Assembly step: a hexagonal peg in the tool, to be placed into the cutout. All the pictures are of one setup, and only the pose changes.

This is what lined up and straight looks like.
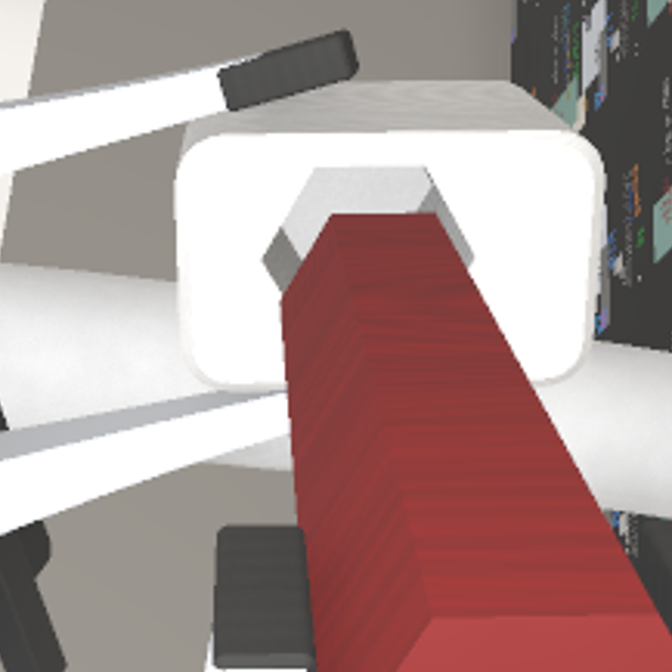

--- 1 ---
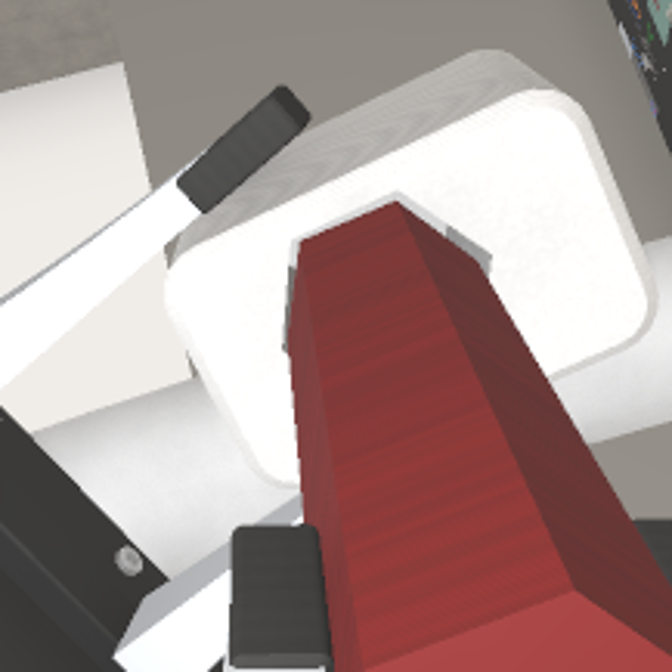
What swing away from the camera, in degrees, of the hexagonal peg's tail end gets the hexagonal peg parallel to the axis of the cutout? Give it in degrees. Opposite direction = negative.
-1
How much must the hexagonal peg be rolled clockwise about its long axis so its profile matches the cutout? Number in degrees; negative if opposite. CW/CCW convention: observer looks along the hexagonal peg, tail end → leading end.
-2
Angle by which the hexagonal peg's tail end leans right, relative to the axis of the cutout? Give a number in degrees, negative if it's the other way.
+2

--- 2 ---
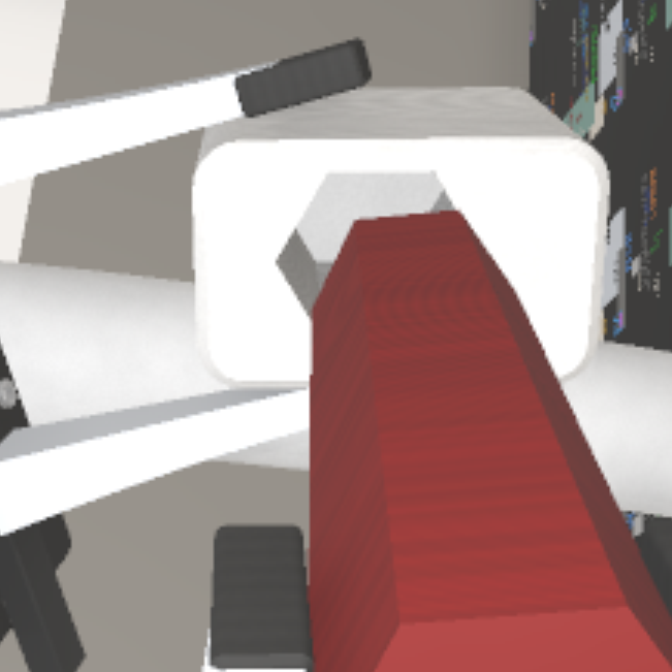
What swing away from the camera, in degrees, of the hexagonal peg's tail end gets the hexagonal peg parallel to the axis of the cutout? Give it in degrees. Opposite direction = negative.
+1
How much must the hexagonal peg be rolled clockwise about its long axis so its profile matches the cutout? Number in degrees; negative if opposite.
+5
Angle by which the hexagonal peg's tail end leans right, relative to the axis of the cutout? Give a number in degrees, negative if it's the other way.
-2

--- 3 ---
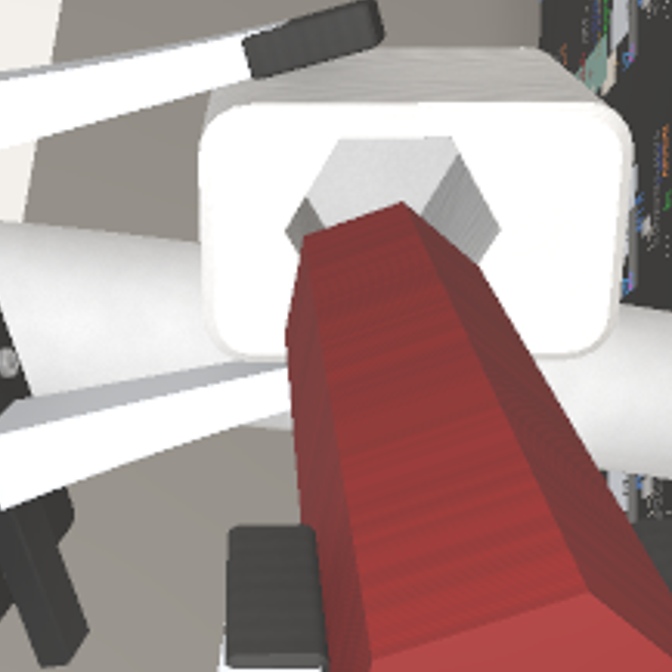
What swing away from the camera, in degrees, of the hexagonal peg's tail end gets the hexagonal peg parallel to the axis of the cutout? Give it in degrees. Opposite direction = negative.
+1
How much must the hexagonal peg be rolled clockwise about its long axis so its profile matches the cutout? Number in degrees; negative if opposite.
+19
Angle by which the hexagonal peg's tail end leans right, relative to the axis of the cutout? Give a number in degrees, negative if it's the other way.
+2

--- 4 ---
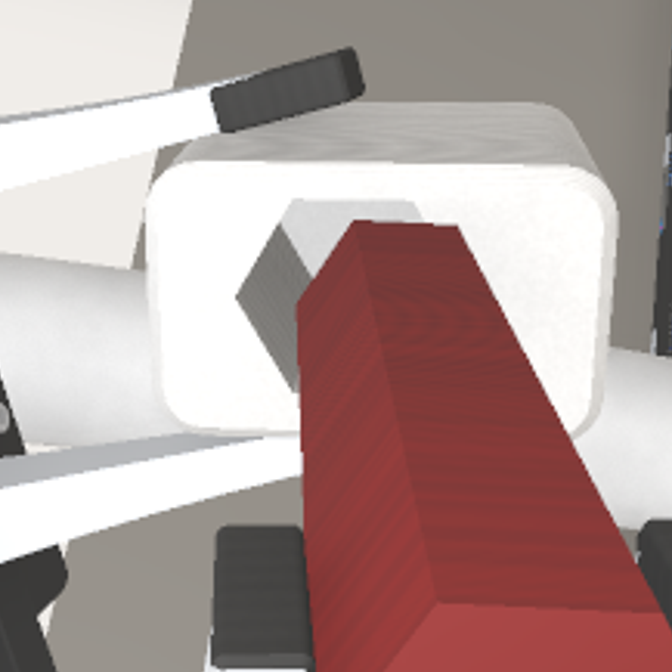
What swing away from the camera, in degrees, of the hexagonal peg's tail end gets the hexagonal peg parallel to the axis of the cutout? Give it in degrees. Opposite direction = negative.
+2
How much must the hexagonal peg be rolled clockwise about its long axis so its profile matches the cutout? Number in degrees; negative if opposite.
-3
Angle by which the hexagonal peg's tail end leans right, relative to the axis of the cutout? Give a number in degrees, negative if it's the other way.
+6

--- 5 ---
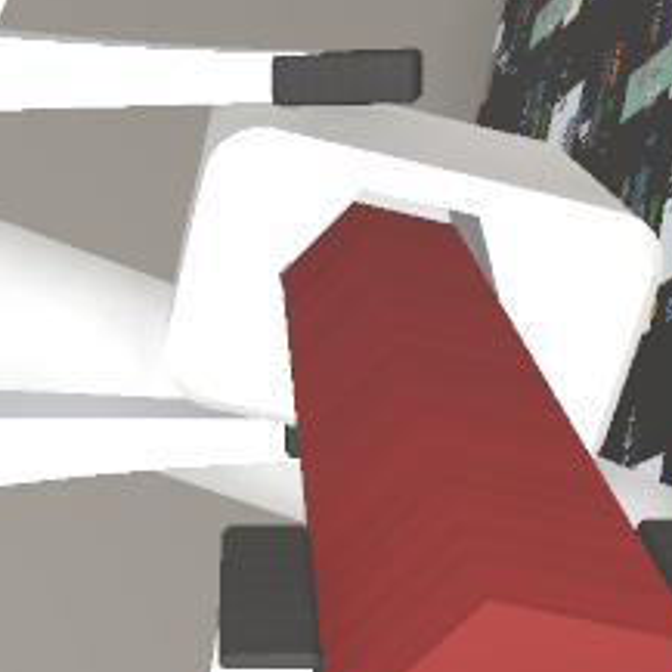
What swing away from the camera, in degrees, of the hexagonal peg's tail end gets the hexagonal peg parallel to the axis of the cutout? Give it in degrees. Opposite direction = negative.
0
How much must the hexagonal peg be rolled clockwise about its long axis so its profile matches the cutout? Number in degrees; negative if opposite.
0
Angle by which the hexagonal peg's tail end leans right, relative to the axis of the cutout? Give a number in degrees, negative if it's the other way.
0

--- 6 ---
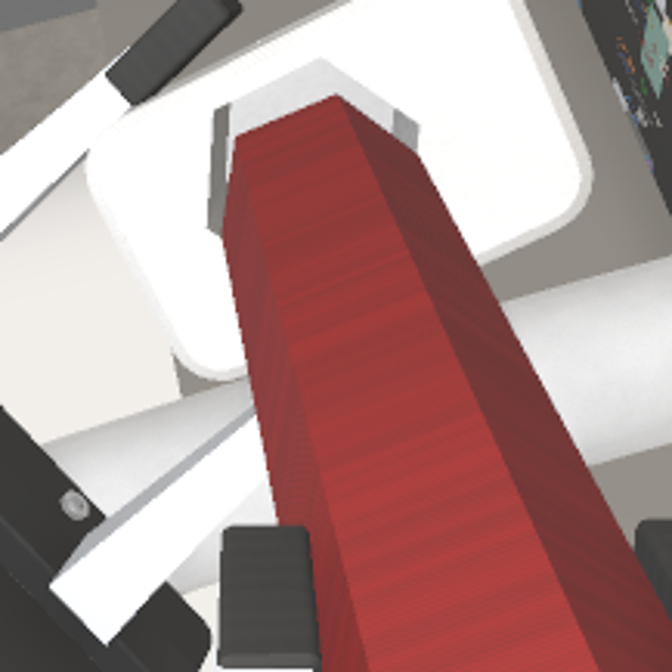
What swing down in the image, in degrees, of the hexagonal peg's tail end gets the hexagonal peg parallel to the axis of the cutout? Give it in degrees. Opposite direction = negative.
-15
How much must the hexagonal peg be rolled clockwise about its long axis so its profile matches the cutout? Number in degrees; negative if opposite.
-4
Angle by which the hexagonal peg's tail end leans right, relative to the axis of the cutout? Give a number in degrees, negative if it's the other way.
+8

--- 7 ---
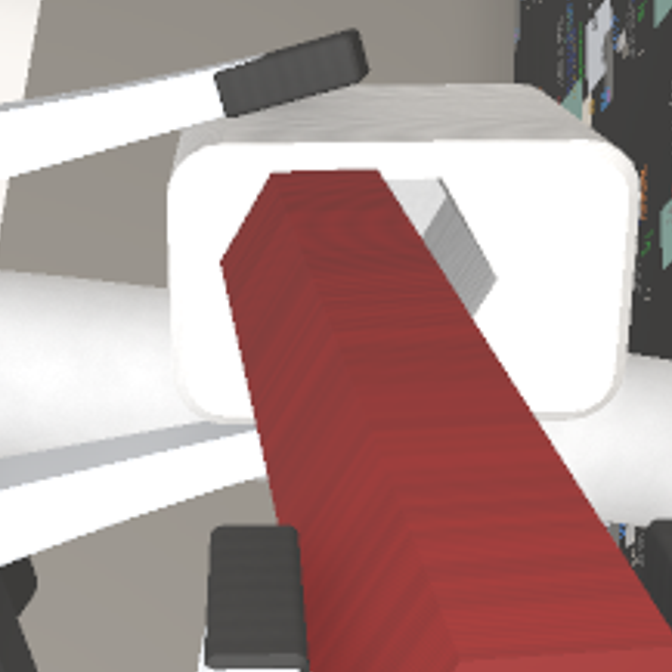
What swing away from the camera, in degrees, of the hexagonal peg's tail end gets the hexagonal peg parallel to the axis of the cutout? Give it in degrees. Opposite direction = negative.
-6
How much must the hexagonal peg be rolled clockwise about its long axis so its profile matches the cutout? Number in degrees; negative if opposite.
0
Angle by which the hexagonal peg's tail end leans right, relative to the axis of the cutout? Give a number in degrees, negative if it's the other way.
+4
